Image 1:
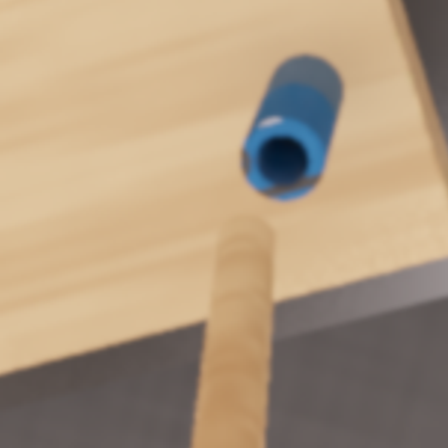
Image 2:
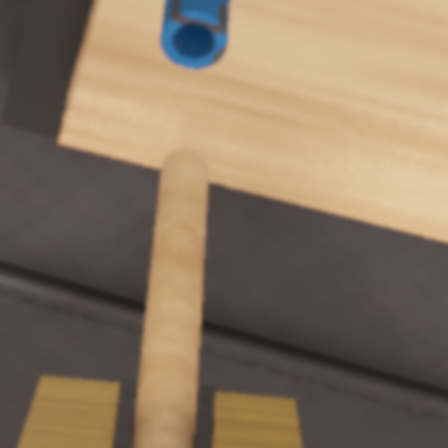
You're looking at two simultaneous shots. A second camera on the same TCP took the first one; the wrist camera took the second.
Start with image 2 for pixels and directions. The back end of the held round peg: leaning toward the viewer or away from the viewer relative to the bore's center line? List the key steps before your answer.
Leading end at (185, 168)
30 mm back along its center line: (173, 312)
If it were straight, that would be at (169, 350)
The difference has a component of 35.6 px toward the viewer
At about 7.66 px/mm, that's 35.6 / 7.66 = 4.6 mm
Its back end leans asin(4.6 / 30) = 9° that way, so its leading end points away from the viewer
=> Toward
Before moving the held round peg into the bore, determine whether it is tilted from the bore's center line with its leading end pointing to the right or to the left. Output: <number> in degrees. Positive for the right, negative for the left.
0
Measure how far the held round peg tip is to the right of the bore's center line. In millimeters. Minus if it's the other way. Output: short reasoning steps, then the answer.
Leading end at (185, 168), bore at (193, 42)
Gap along the axis ≈ 26.1 mm
Pushed straight in, it lands at (195, 46)
Its miss has a component of 2.5 px to the right
Scale that way ≈ 7.81 px/mm
Offset = 2.5 / 7.81 = 0.3 mm
=> +0.3
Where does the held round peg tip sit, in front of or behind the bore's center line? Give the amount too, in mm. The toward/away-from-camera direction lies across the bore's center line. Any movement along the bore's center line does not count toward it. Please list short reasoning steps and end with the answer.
Image 2: leading end at (185, 168), bore at (193, 42)
Image 1: leading end at (247, 241), bore at (282, 161)
Let g be the gap along the axis, d the offset away from image 2's camera, and s the offset to the right in image 2
s ≈ 0.3 mm
In image 2 it looks 14.5 mm out along the axis: 0.54 g + 0.84 d = 14.5
In image 1 it looks 7.8 mm out along the axis: 0.3 g - 0.65 d + 0.7 s = 7.8
Solving: g = 26.2 mm, d = 0.4 mm
=> 0.4 mm behind
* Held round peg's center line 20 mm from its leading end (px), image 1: (236, 353)
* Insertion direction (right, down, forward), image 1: [0.15, -0.24, 0.96]
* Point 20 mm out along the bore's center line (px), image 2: (185, 133)
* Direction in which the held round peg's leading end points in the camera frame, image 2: [0.07, -0.37, 0.92]
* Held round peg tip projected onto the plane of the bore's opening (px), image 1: (276, 157)
